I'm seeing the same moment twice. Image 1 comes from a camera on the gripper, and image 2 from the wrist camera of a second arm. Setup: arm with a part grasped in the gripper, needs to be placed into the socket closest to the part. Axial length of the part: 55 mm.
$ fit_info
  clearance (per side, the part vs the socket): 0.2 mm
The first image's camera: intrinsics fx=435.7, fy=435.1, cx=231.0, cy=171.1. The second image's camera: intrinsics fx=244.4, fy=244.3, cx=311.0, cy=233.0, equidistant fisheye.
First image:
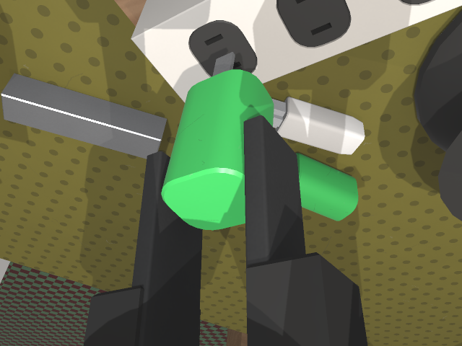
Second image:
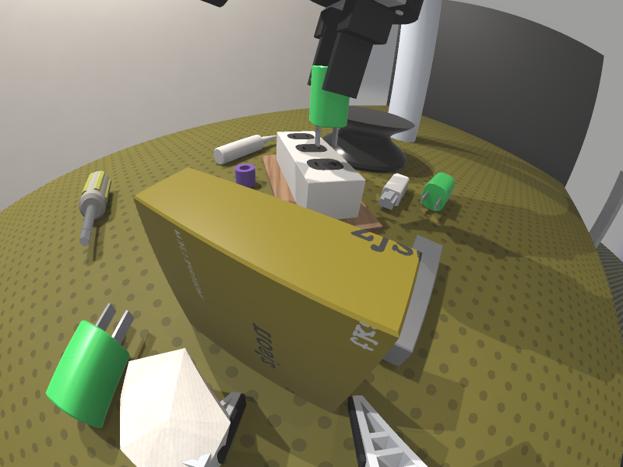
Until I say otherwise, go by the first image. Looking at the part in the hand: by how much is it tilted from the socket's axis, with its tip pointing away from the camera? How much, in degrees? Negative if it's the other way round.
1.3
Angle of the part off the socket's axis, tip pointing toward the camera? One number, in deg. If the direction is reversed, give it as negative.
-1.3
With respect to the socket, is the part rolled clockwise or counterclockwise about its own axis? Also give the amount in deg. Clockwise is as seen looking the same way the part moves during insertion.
0.0°
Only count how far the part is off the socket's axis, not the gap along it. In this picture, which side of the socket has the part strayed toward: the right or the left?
It has strayed toward the right.
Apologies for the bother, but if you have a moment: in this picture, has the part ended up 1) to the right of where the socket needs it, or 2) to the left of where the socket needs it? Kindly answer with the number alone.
1
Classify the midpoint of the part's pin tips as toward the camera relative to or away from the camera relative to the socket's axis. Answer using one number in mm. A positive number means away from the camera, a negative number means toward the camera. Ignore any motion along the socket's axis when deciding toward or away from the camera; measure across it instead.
-3
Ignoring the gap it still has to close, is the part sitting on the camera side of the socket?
Yes
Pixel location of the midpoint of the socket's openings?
[223, 53]
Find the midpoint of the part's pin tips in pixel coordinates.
[235, 71]
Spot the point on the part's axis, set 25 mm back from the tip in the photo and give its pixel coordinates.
[227, 121]
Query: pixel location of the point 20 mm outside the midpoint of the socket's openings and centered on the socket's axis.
[217, 90]
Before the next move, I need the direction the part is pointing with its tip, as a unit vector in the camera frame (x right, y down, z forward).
[0.10, -0.75, 0.65]
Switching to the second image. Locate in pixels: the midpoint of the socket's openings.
[325, 163]
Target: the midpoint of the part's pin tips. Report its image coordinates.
[325, 145]
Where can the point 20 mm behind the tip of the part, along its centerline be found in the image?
[328, 118]
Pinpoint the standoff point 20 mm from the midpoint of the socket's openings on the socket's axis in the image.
[328, 136]
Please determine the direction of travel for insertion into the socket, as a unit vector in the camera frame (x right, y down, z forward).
[-0.08, 0.77, 0.63]
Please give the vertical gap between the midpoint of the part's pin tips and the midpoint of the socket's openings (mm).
12
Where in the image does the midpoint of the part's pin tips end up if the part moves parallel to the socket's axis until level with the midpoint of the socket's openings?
[324, 160]
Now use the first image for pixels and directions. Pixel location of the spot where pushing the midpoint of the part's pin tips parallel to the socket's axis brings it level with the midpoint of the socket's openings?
[238, 49]
